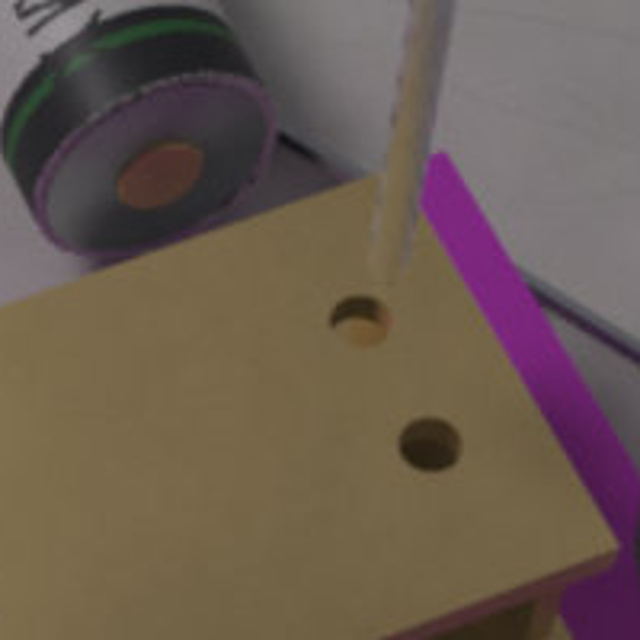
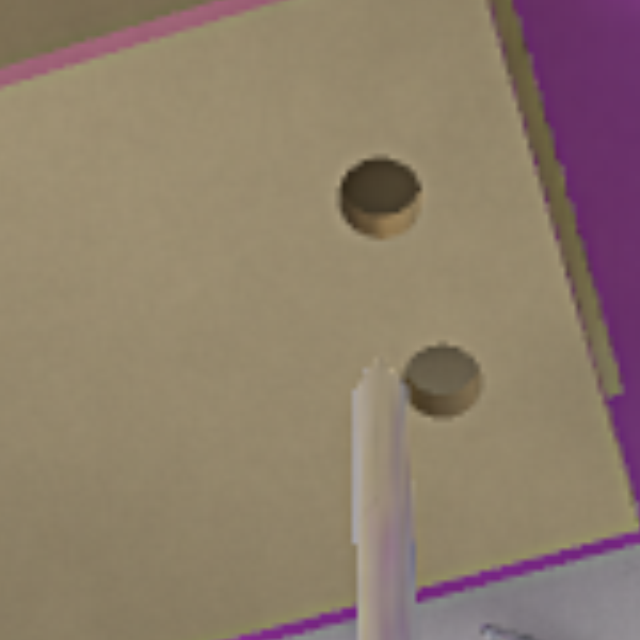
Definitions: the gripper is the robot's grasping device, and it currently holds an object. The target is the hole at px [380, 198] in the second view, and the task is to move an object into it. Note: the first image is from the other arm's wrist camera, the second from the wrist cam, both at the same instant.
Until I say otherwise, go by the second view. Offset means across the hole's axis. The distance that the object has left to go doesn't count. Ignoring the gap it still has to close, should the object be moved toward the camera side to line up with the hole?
Yes
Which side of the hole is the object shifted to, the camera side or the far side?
The far side, 6.3 mm.
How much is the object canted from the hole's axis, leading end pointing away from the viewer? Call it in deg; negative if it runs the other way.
1
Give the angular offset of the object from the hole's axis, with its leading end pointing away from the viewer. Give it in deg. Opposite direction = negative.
1
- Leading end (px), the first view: (382, 296)
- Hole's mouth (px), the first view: (361, 321)
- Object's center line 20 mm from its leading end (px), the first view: (405, 161)
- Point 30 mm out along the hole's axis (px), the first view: (388, 131)
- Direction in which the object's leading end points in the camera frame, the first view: [-0.02, 0.46, 0.89]
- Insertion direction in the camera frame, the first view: [0.00, 0.44, 0.90]
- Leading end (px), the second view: (380, 359)
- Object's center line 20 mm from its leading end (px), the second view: (384, 497)
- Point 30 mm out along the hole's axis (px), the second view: (378, 393)
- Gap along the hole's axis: 13.2 mm
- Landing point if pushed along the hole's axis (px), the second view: (381, 277)
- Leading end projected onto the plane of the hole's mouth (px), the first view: (370, 373)
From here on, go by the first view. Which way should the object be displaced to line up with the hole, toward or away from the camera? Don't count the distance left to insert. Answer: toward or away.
away
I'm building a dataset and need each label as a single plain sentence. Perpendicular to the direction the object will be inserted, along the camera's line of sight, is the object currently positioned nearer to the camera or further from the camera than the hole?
It is positioned nearer to the camera.
